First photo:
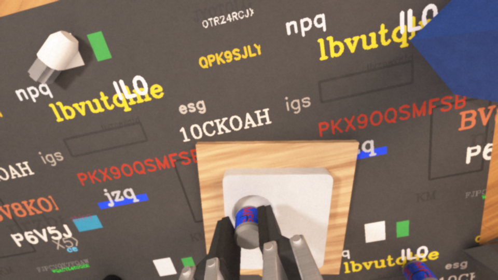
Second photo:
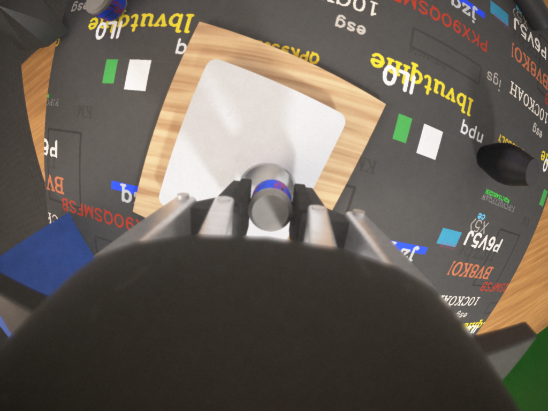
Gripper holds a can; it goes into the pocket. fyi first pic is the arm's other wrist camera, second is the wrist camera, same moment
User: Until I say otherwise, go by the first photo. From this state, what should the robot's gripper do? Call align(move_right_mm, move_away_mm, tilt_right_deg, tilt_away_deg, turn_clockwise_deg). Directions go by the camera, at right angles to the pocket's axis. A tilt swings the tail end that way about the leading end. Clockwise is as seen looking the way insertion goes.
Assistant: align(3.1, 0.3, -1, 0, 0)
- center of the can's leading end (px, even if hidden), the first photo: (249, 215)
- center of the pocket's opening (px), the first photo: (253, 213)
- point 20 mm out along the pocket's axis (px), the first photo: (253, 232)
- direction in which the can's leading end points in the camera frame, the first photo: [0.00, -0.33, 0.94]
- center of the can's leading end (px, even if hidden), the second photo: (271, 196)
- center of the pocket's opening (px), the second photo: (267, 192)
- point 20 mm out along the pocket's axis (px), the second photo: (265, 204)
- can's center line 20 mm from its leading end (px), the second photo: (270, 209)
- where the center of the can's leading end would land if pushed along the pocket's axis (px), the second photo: (271, 195)
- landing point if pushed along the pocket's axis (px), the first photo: (249, 213)
